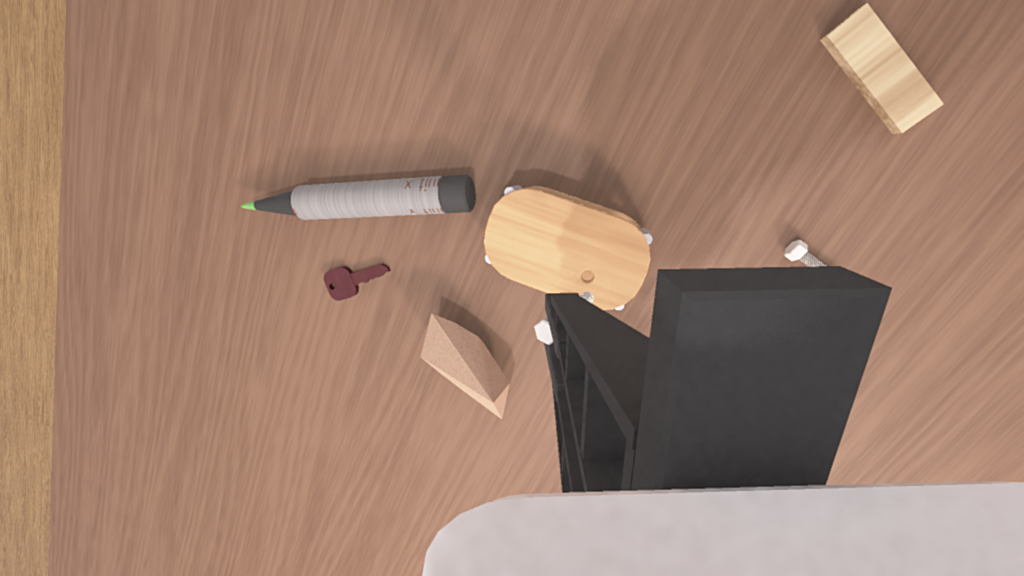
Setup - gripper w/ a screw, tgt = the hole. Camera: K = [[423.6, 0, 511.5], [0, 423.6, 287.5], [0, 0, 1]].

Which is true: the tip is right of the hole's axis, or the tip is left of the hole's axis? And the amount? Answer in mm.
Right, 2.0 mm
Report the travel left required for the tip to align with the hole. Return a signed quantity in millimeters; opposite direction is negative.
2.0
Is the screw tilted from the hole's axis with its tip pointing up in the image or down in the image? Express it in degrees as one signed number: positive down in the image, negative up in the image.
-4
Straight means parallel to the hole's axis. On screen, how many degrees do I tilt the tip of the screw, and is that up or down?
4°, down
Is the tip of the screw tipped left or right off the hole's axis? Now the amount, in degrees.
Right, 19 deg
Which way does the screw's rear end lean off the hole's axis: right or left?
Left
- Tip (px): (588, 297)
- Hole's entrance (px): (587, 276)
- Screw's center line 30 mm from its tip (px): (553, 325)
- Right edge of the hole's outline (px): (593, 276)
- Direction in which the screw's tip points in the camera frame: [0.53, -0.31, 0.79]
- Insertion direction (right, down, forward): [0.22, -0.27, 0.94]
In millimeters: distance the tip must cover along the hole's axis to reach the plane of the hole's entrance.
Unclear when looking along the axis: roughly 19 to 40 mm. A side view would settle it.
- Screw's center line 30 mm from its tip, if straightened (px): (583, 323)
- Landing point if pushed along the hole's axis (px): (591, 279)
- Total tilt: 20 deg
